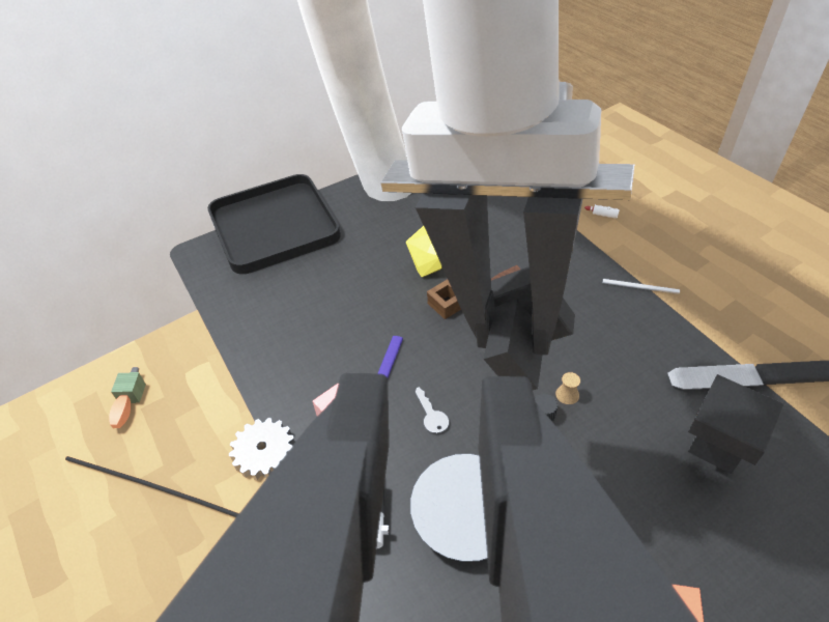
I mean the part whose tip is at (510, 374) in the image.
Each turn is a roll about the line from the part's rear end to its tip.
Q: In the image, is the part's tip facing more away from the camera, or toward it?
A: toward

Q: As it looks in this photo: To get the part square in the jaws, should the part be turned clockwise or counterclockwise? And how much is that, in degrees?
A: clockwise, 28°
